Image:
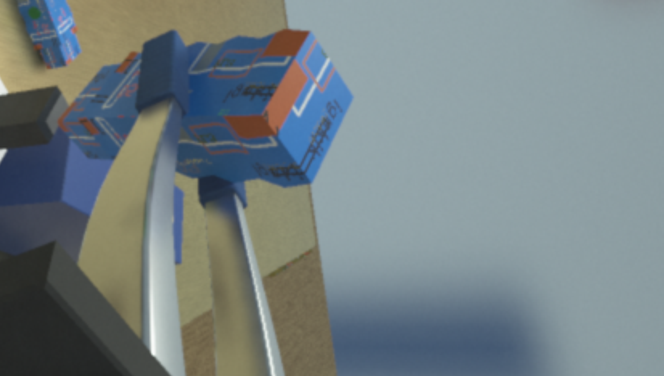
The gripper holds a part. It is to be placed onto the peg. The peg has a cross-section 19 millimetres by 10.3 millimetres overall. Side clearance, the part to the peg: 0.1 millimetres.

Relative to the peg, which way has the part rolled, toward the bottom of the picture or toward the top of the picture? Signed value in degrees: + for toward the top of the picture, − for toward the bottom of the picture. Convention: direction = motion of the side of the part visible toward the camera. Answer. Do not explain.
-3
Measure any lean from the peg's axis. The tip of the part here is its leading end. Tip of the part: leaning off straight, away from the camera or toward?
Away
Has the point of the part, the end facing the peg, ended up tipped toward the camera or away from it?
Away from it
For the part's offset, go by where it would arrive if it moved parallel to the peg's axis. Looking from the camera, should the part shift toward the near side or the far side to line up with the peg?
Far side
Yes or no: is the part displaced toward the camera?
Yes
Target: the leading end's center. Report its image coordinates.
(97, 111)
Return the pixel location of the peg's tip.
(57, 113)
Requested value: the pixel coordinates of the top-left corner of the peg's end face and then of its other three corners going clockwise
(61, 92), (69, 105), (53, 134), (45, 121)
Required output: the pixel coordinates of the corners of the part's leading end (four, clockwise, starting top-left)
(104, 63), (134, 101), (89, 160), (55, 122)
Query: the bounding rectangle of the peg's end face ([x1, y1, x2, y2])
[45, 92, 69, 134]
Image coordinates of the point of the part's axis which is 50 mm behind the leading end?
(198, 108)
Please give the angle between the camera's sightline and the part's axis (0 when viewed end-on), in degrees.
34°
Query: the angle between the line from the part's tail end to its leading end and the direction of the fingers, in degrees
54°
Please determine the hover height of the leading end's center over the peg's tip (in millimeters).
16.8 mm
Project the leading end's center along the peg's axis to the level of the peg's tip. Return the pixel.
(54, 117)
